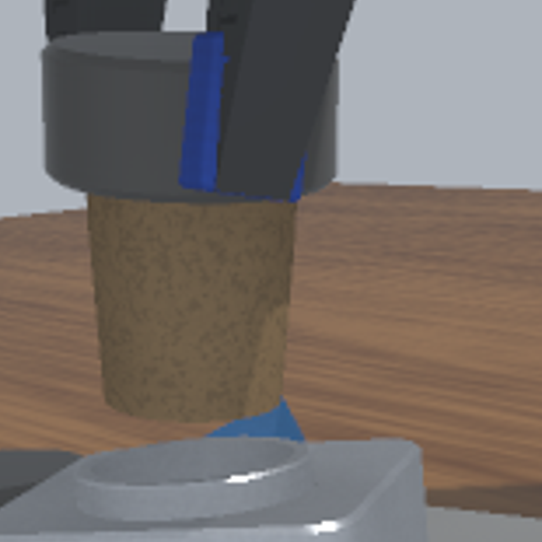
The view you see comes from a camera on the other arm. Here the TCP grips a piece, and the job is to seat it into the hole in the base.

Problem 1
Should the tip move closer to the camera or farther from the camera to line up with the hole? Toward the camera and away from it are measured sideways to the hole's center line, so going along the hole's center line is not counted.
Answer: farther
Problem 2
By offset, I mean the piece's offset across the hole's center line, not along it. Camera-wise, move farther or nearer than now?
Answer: Farther
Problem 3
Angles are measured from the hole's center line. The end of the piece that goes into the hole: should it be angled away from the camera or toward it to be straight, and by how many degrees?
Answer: Toward the camera, 6°
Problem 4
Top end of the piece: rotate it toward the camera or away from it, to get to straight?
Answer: Away
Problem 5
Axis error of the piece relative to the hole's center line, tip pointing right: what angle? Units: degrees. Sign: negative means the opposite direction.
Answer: -5
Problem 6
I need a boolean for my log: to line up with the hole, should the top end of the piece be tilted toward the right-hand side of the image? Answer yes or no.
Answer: no
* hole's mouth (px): (193, 459)
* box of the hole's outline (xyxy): [91, 438, 294, 482]
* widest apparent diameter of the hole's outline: 204 px
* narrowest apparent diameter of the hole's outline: 38 px
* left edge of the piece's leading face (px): (104, 398)
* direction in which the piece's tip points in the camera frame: [-0.05, 0.95, 0.32]
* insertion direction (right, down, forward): [0.07, 0.97, 0.24]
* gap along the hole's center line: 8 mm
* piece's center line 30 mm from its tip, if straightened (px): (164, 123)
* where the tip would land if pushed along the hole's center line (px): (200, 464)
